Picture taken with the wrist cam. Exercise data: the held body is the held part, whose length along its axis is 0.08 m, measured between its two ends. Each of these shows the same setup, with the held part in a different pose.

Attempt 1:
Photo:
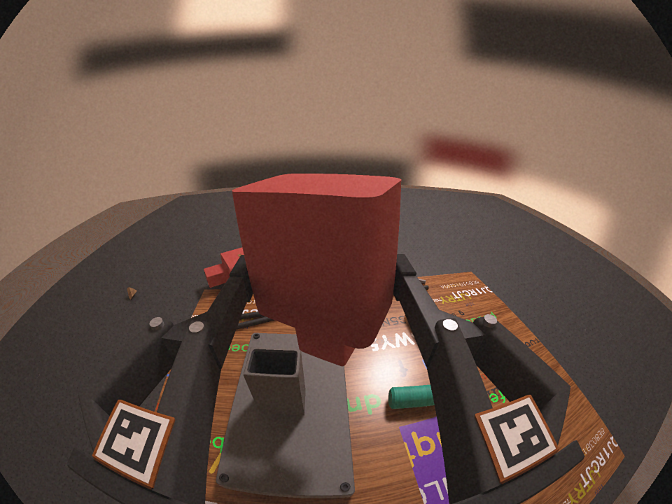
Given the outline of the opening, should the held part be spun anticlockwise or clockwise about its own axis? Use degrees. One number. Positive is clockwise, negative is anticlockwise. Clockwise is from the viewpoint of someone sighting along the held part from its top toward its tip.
-29
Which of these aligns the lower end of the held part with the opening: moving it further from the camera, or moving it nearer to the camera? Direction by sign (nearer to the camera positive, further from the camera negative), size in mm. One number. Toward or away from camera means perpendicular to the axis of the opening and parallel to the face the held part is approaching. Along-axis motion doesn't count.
-9.1
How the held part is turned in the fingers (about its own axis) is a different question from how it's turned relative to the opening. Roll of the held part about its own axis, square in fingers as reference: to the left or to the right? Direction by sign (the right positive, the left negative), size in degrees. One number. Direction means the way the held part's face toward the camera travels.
-29
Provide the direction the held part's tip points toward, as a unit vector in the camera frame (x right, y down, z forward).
[0.05, 0.89, 0.45]

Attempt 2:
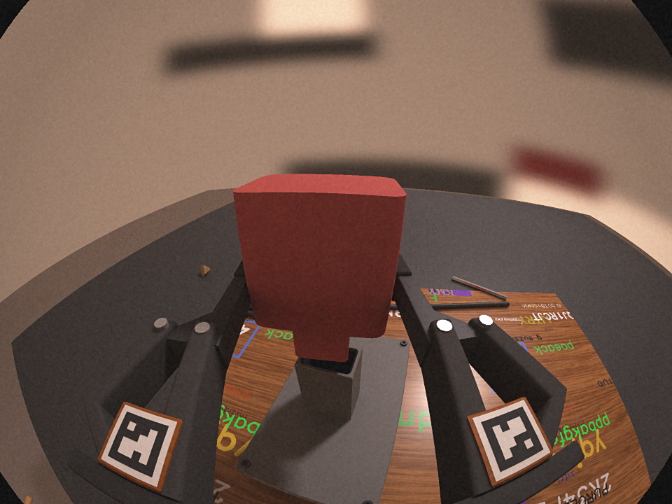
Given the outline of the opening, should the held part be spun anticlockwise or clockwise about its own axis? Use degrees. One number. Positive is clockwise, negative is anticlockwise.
12
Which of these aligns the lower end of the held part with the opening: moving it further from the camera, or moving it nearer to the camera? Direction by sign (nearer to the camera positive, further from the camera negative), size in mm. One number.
-0.8
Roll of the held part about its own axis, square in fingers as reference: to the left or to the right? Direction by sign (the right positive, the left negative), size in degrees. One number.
-9
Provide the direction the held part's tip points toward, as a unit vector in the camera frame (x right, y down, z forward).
[-0.01, 0.89, 0.46]

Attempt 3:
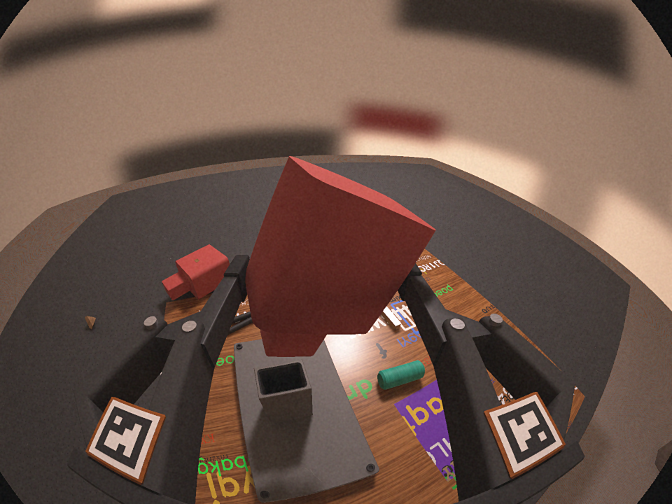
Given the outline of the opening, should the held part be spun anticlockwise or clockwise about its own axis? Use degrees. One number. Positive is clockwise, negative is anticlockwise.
3
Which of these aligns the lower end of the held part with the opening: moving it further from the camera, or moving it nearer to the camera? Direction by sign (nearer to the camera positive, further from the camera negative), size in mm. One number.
0.9
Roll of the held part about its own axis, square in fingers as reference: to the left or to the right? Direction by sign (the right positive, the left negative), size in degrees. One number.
22
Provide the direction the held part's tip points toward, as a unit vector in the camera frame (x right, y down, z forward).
[-0.42, 0.82, 0.38]

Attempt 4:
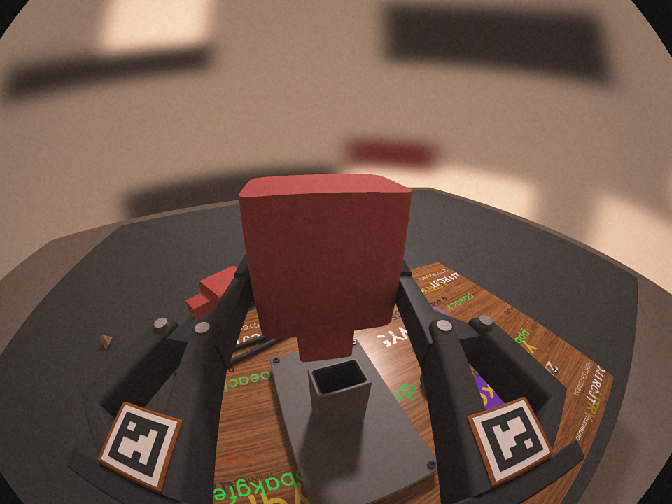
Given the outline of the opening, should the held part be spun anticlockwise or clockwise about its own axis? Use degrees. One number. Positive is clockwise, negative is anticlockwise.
-9
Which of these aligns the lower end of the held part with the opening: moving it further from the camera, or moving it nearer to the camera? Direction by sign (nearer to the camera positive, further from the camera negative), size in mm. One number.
0.5
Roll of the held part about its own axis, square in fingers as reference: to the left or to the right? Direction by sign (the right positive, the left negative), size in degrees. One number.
8
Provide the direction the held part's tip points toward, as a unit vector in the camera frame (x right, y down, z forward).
[-0.01, 0.89, 0.46]

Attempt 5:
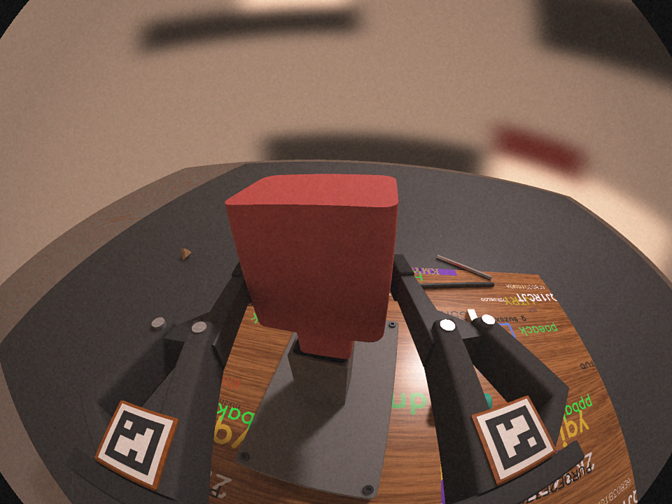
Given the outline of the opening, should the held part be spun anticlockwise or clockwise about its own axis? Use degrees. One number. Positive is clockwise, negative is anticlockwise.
1
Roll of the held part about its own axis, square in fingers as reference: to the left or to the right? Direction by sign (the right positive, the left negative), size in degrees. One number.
-14
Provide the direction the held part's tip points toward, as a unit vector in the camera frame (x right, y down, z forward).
[0.05, 0.85, 0.53]

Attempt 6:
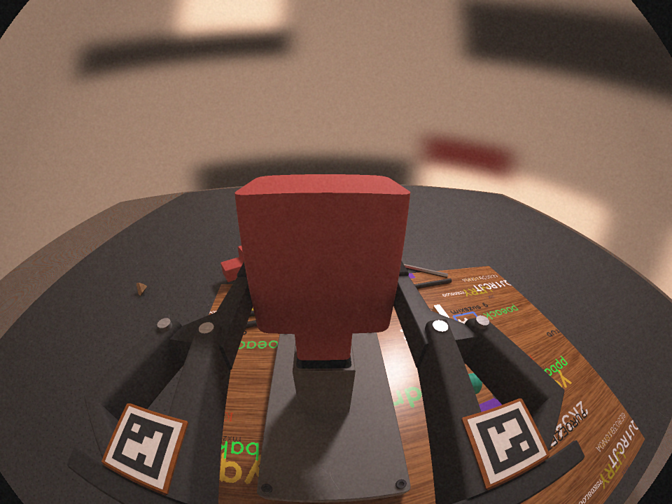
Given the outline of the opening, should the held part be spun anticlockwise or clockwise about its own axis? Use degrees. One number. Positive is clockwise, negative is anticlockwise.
0
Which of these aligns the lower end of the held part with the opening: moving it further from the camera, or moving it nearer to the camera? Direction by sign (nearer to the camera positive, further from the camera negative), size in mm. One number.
0.0
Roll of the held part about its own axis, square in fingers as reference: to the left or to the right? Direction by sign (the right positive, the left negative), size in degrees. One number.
0
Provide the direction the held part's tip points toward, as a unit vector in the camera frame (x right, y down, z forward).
[-0.01, 0.89, 0.46]

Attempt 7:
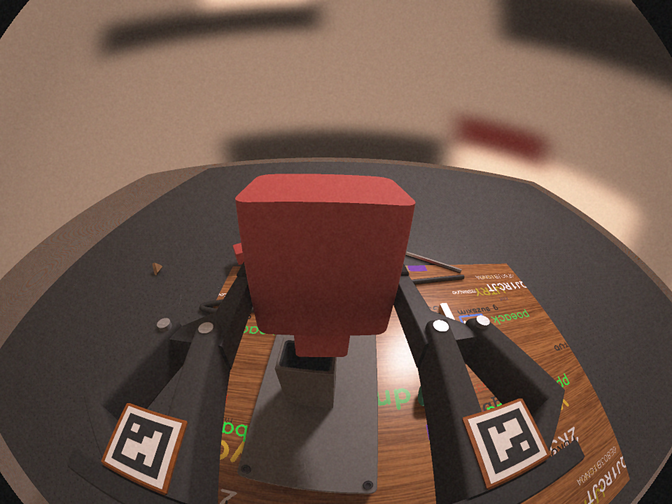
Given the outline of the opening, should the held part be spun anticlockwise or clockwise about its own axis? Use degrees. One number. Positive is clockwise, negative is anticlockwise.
7
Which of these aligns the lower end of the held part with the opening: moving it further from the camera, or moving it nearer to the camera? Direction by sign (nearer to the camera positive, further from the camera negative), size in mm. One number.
0.1
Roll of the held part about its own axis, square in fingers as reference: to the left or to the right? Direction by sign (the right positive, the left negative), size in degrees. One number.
0
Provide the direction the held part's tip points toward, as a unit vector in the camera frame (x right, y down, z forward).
[-0.04, 0.86, 0.51]

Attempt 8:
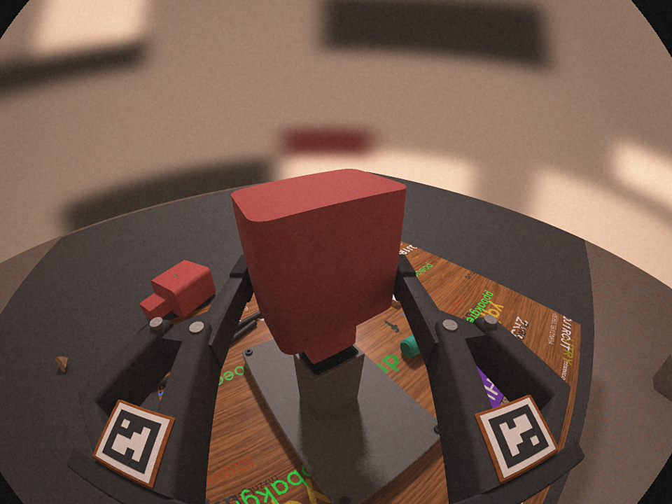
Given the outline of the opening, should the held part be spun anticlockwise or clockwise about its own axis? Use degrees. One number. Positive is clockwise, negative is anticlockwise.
-3
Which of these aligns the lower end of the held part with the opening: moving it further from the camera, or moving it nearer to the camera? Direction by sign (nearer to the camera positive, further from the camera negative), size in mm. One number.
2.9
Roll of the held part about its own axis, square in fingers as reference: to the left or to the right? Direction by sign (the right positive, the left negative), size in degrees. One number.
29
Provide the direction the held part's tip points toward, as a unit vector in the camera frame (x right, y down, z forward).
[0.03, 0.85, 0.53]
